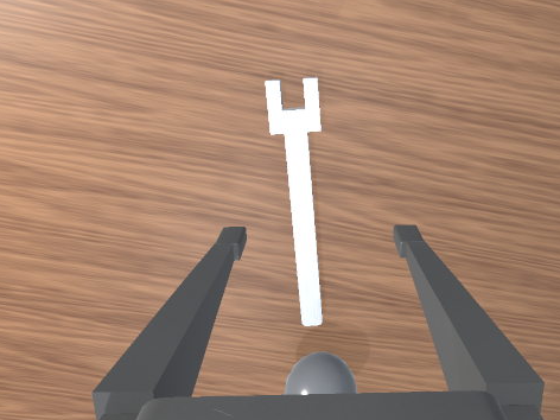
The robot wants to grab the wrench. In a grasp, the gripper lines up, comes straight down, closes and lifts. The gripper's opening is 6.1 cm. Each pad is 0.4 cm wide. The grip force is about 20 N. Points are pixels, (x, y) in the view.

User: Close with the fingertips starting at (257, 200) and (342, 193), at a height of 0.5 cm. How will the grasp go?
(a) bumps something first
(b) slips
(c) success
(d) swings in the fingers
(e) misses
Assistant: c
